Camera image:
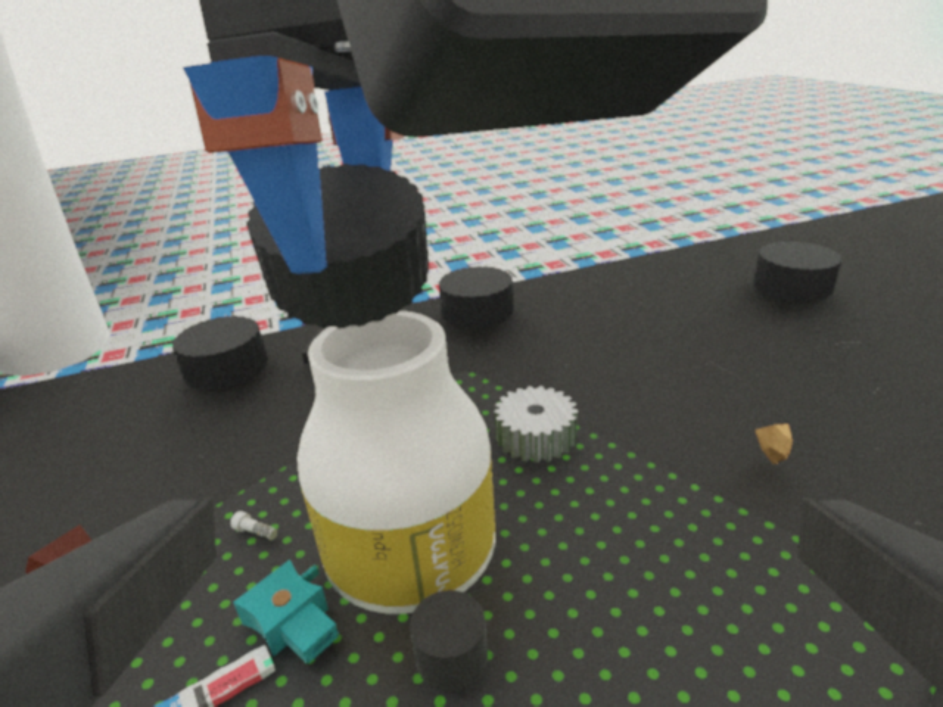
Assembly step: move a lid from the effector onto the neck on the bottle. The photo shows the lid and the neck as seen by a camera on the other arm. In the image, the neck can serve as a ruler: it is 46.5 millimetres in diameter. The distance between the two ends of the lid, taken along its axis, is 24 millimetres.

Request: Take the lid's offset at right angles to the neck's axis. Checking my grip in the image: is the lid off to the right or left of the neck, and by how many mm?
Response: Left, 5.2 mm
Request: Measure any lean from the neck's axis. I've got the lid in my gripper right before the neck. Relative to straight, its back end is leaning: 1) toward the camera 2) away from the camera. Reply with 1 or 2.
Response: 1
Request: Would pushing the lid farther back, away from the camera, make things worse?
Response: Yes
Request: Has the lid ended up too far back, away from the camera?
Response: Yes
